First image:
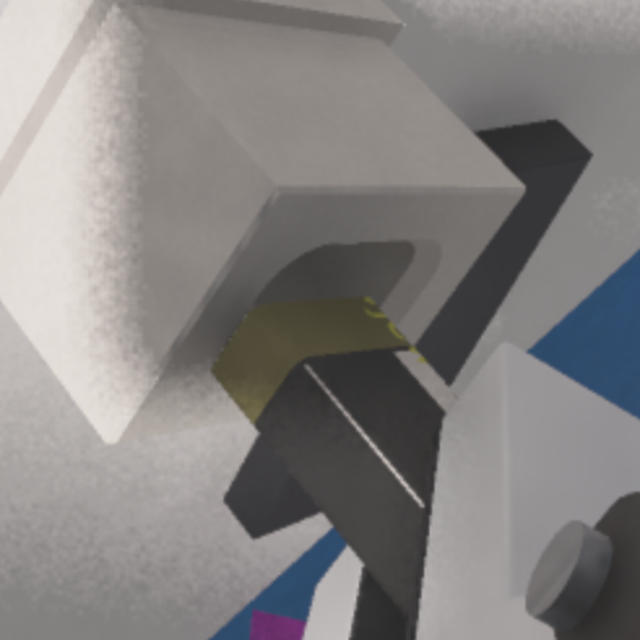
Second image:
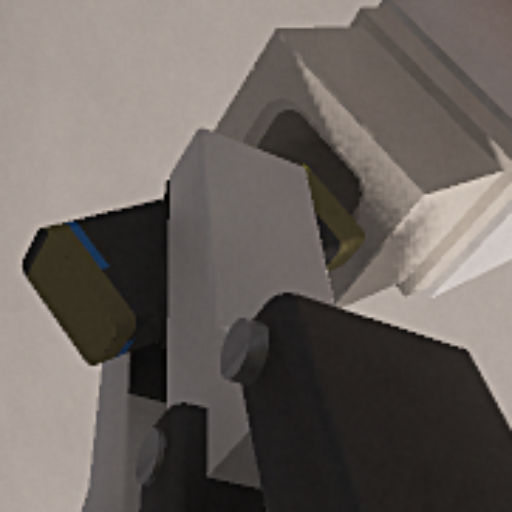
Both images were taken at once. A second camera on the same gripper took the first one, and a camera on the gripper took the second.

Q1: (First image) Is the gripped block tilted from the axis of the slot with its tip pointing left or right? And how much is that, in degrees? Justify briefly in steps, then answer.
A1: Tip at (294, 334)
10 mm back along its center line: (371, 425)
If it were straight, that would be at (371, 426)
The difference has a component of 0.0 px right
At about 13.68 px/mm, that's 0.0 / 13.68 = 0.0 mm
Its back end leans asin(0.0 / 10) = 0° that way
So: 0°
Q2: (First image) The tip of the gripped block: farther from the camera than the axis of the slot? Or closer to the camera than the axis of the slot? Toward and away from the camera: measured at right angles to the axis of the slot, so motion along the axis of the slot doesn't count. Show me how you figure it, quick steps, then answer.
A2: The first image: tip at (294, 334), slot at (335, 308)
The second image: tip at (321, 215), slot at (300, 174)
Let g be the gap along the axis, d the offset away from the first image's camera, and s the offset to the right in the first image
s ≈ -3.8 mm
In the first image it looks -0.6 mm out along the axis: 0.9 g + 0.43 d + 0.01 s = -0.6
In the second image it looks 6.2 mm across the axis (down is positive): -1.0 d + 0.04 s = 6.2
Solving: g = 2.4 mm, d = -6.4 mm
So: Closer
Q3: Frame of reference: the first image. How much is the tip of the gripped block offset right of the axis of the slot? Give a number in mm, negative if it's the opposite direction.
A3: -3.8
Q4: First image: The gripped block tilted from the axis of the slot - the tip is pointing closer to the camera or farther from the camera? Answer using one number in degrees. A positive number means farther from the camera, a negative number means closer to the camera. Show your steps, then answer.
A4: If it were straight, the gripped block would be seen about 64° from end-on
It's seen about 63° from end-on
Its back end leans 64 - 63 = 1° closer to the camera, so its tip points farther from the camera
So: +1
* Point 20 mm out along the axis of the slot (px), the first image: (488, 485)
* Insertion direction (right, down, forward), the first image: [-0.65, -0.64, 0.41]
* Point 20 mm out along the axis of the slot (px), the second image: (202, 196)
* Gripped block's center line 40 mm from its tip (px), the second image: (95, 287)
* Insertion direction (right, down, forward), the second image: [0.64, -0.20, 0.75]
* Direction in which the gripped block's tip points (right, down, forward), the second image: [0.63, -0.22, 0.74]
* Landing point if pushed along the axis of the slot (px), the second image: (331, 212)
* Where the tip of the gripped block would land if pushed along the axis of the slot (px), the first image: (276, 312)
